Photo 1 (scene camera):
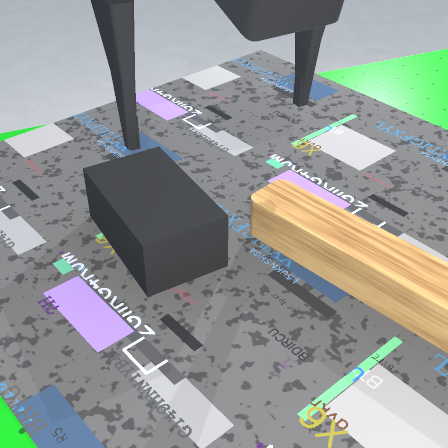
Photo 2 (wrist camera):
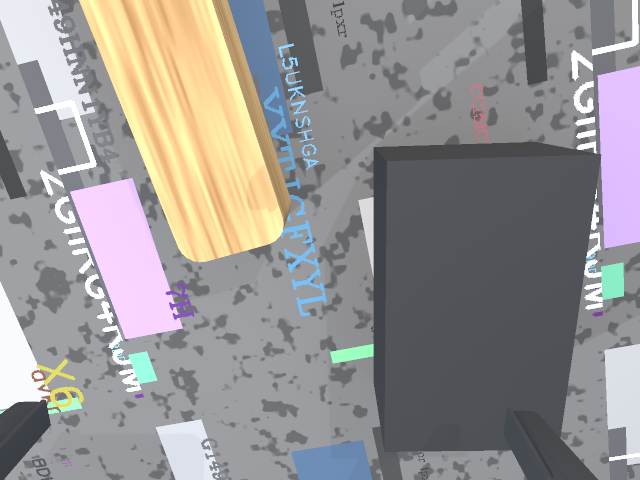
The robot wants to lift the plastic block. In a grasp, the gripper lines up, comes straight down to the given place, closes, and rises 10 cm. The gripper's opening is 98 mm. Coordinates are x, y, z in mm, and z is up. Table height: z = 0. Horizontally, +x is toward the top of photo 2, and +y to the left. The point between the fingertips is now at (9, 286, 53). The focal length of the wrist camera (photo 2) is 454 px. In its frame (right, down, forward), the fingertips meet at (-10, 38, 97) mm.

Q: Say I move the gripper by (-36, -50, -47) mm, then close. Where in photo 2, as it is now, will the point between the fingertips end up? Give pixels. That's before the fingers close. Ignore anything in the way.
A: (442, 417)

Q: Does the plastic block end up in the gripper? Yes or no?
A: No

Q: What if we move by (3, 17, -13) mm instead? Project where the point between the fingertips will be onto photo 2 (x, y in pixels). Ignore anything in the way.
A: (211, 369)

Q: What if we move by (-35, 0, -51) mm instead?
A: (294, 404)

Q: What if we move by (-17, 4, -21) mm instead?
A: (269, 418)
